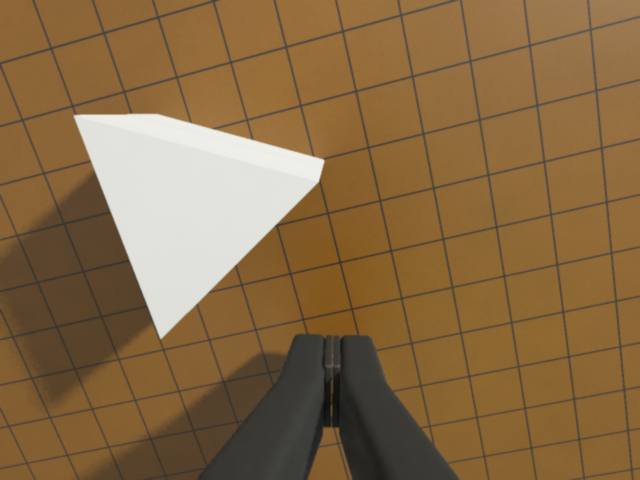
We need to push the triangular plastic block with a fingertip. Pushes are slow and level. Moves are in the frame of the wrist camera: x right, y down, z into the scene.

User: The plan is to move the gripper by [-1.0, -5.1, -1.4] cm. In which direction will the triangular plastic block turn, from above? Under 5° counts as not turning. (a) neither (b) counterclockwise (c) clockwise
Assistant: b

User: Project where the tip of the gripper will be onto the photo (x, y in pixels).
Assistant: [289, 163]

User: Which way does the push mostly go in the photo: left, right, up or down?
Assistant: up

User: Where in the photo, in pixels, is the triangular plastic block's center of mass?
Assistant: [211, 198]
